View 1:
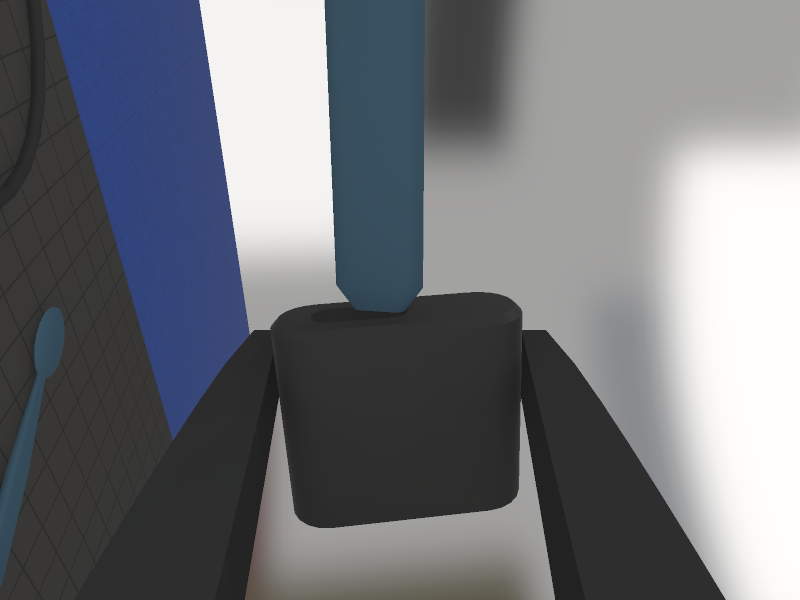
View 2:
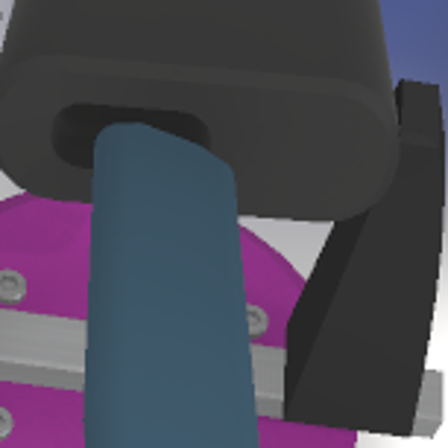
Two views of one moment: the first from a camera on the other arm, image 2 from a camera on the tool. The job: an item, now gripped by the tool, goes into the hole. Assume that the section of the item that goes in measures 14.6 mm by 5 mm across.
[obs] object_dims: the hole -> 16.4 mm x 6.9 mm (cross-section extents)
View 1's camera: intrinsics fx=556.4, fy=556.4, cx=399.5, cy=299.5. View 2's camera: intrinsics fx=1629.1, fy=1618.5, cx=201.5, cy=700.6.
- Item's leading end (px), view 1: [379, 308]
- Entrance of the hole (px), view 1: [359, 313]
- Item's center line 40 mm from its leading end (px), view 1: [375, 47]
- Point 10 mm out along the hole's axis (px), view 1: [354, 254]
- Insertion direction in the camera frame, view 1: [0.05, 0.95, 0.31]
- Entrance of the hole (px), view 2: [130, 140]
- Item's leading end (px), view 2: [164, 147]
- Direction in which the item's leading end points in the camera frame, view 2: [-0.03, -0.69, 0.72]
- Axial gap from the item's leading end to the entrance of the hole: 0.6 mm
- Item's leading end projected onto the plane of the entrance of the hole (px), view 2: [164, 144]
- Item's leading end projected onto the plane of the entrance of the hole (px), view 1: [379, 311]
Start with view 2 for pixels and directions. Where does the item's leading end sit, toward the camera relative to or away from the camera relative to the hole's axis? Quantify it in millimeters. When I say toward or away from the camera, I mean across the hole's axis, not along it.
Away, 0.1 mm
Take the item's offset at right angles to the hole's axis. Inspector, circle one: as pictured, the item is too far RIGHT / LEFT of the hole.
Right
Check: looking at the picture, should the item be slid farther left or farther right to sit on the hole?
Farther left
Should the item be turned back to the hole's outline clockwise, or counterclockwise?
counterclockwise
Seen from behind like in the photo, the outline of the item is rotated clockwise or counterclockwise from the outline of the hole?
clockwise
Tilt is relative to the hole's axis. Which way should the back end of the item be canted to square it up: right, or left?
It should be canted left.
